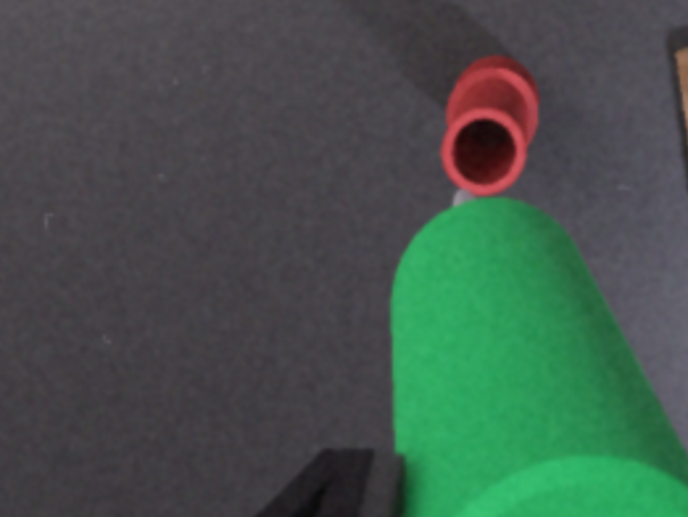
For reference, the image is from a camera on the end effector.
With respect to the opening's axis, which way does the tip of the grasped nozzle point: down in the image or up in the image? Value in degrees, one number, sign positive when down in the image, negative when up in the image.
-1
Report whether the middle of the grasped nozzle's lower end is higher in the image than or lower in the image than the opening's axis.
Higher
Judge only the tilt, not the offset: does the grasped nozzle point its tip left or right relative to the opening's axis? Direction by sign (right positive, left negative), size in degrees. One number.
-6
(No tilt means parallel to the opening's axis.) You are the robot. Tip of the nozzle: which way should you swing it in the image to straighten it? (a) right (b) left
a
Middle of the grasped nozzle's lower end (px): (463, 197)
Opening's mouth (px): (483, 151)
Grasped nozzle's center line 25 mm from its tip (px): (475, 241)
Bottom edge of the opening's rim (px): (483, 185)
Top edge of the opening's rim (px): (484, 117)
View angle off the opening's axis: 8°
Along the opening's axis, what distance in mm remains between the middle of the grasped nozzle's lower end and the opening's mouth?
Can't tell exactly when looking along the axis: probably 66 to 97 mm. A side view would help.
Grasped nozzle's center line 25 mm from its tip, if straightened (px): (453, 238)
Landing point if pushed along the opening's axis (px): (486, 111)
